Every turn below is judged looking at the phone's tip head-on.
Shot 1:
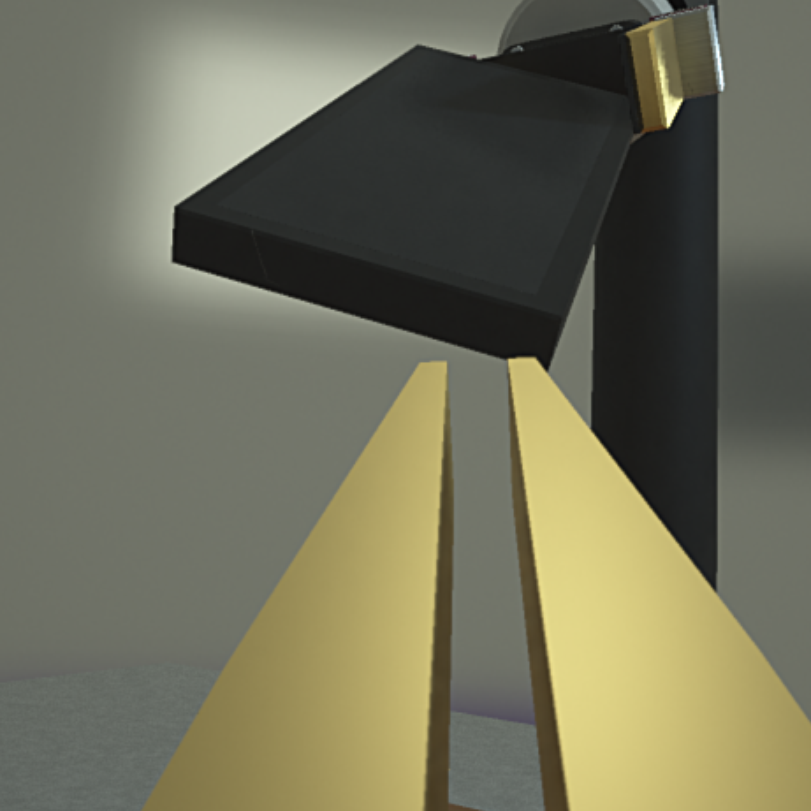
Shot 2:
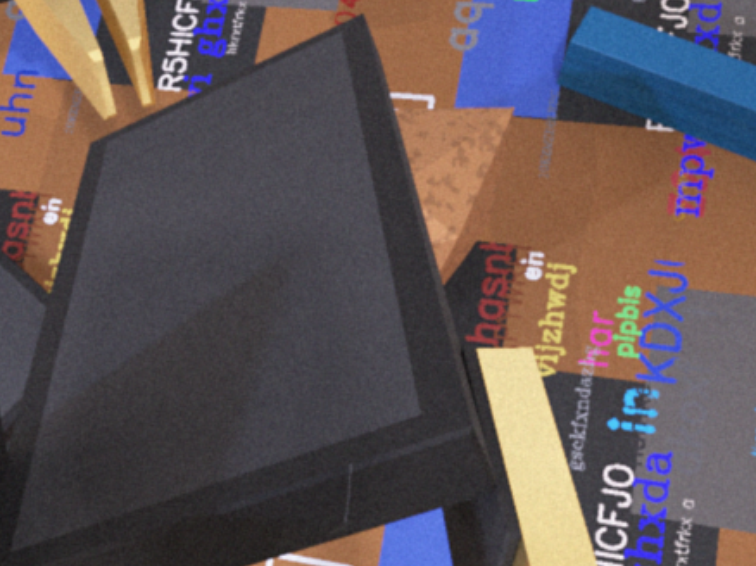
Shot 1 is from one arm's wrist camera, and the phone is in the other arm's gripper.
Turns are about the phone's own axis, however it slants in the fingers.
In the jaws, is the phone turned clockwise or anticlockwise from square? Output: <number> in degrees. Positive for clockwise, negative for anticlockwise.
24.9
